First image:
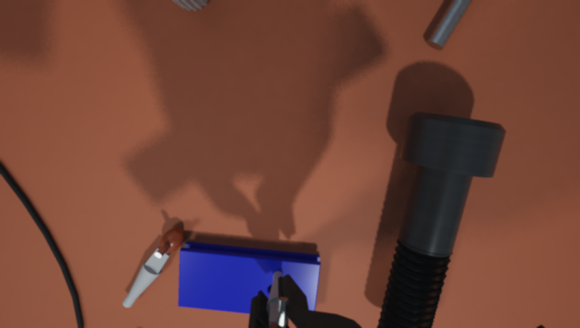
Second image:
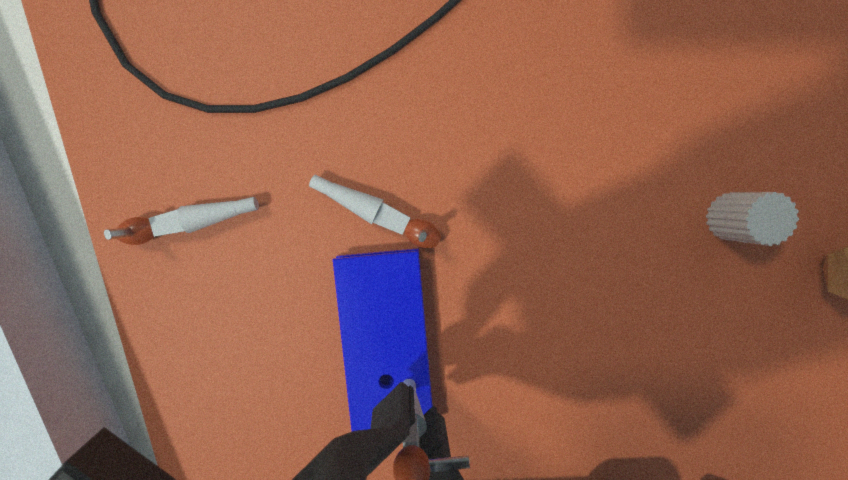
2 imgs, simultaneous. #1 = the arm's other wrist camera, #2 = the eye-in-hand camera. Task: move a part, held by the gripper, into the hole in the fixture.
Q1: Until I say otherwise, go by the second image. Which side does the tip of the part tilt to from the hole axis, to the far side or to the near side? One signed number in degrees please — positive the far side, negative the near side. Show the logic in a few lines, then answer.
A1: Tip at (408, 384)
30 mm back along its center line: (410, 446)
If it were straight, that would be at (407, 437)
The difference has a component of 9.0 px to the far side
At about 3.9 px/mm, that's 9.0 / 3.9 = 2.3 mm
Its tail end leans asin(2.3 / 30) = 4° that way, so its tip points to the near side
=> -4

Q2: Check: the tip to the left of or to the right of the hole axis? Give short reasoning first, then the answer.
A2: Tip at (408, 384), hole at (386, 381)
Gap along the axis ≈ 0.3 mm
Pushed straight in, it lands at (408, 384)
Its miss has a component of 22.7 px right
Scale that way ≈ 3.2 px/mm
Offset = 22.7 / 3.2 = 7.1 mm
=> Right
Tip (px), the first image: (277, 275)
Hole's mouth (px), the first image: (273, 290)
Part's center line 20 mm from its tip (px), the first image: (278, 304)
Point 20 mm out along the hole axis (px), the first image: (268, 321)
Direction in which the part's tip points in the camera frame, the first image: [-0.05, -0.18, 0.98]
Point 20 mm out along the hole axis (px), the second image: (381, 413)
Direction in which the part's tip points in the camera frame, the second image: [-0.05, -0.18, 0.98]
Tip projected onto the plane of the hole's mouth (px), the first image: (277, 275)

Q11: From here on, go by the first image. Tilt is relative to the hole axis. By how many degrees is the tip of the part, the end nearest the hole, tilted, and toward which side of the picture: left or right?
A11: 5° to the left
